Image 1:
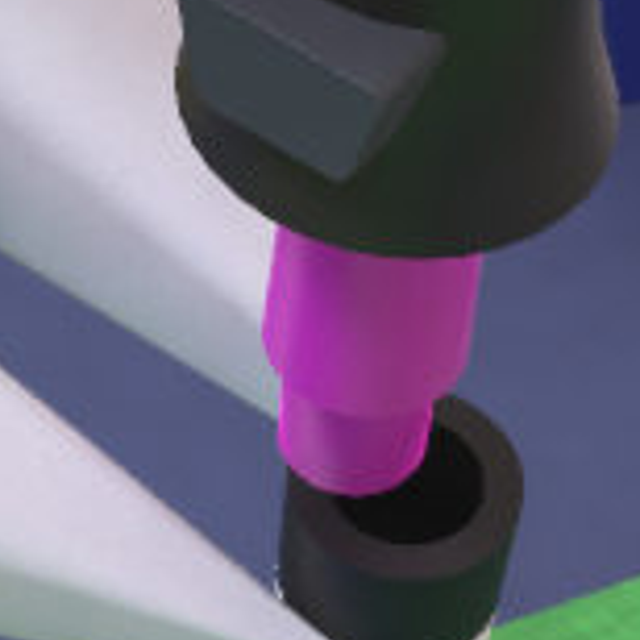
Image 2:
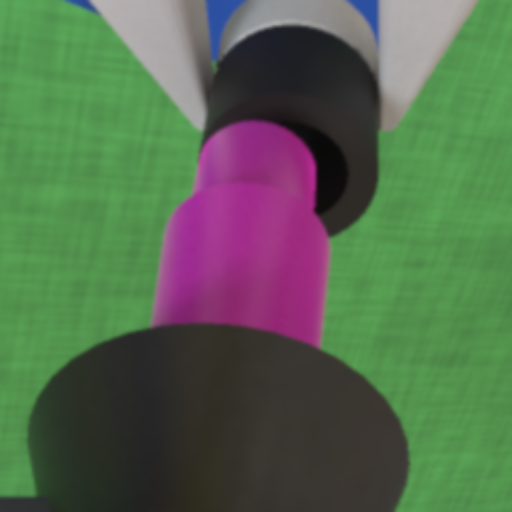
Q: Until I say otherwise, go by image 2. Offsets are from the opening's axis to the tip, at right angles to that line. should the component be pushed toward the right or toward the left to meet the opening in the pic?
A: toward the right
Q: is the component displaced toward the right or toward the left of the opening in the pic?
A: toward the left
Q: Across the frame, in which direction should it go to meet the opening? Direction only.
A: right
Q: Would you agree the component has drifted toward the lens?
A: Yes
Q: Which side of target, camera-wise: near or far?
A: Near.
